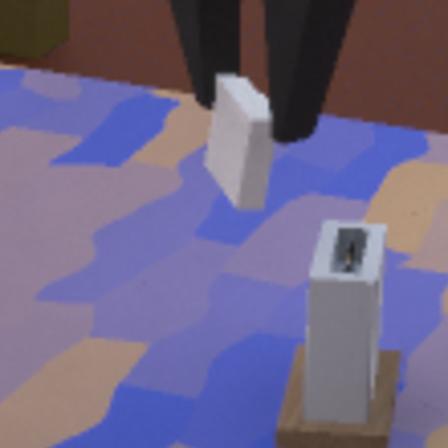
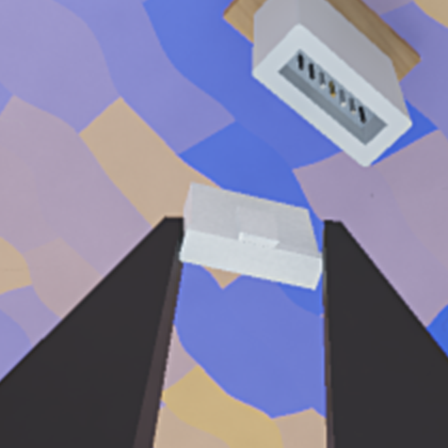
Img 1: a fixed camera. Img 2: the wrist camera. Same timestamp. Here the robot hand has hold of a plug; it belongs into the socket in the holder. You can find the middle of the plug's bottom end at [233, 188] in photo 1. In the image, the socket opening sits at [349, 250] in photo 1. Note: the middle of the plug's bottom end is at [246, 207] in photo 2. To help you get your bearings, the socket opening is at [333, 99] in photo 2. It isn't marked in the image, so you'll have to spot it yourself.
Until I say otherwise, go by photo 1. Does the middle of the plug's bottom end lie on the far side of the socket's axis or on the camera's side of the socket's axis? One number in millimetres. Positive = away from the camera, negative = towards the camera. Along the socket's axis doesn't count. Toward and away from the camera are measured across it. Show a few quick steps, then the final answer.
Photo 1: leading end at [233, 188], socket at [349, 250]
Photo 2: leading end at [246, 207], socket at [333, 99]
Let g be the gap along the axis, d the offset away from photo 1's camera, and s the offset to the right in photo 1
s ≈ -21.6 mm
In photo 1 it looks 10.3 mm out along the axis: 0.92 g + 0.39 d + 0.01 s = 10.3
In photo 2 it looks 15.7 mm out along the axis: 0.43 g - 0.67 d - 0.61 s = 15.7
Solving: g = 10.2 mm, d = 2.8 mm
Final answer: 2.8

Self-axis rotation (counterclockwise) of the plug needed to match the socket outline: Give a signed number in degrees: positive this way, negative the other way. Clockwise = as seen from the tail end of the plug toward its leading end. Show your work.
Across its leading end, its midline runs from [220, 187] to [246, 188]
Matched to the socket, that would run from [219, 185] to [246, 190]
So it's rolled about 25° counterclockwise
Final answer: -25

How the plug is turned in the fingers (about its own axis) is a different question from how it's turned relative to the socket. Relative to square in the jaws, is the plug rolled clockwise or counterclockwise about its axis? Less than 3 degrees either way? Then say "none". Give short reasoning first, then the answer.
Across its leading end, its midline runs from [220, 187] to [246, 188]
Square in the fingers, that would run from [221, 189] to [244, 186]
So it's rolled about 16° clockwise
Final answer: Clockwise

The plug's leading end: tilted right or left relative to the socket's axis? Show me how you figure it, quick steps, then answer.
Leading end at [233, 188]
10 mm back along its center line: [241, 137]
If it were straight, that would be at [235, 136]
The difference has a component of 6.3 px right
At about 5.61 px/mm, that's 6.3 / 5.61 = 1.1 mm
Its tail end leans asin(1.1 / 10) = 6° that way, so its leading end points left
Final answer: Left

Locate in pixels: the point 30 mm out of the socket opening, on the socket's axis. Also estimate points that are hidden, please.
[358, 96]

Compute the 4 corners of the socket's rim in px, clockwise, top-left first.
[339, 227], [369, 229], [360, 274], [328, 272]

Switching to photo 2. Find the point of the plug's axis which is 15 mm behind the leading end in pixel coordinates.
[251, 251]

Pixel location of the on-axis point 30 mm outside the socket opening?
[348, 187]

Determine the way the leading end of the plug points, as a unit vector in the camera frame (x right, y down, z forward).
[-0.11, -0.46, 0.88]

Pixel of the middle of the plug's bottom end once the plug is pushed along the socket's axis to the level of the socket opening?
[247, 178]

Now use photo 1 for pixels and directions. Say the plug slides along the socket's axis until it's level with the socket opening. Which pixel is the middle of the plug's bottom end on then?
[231, 239]

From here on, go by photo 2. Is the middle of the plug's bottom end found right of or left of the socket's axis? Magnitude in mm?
Left, 16.1 mm

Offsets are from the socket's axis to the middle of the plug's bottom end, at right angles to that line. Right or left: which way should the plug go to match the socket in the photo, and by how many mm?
Right, 16.1 mm
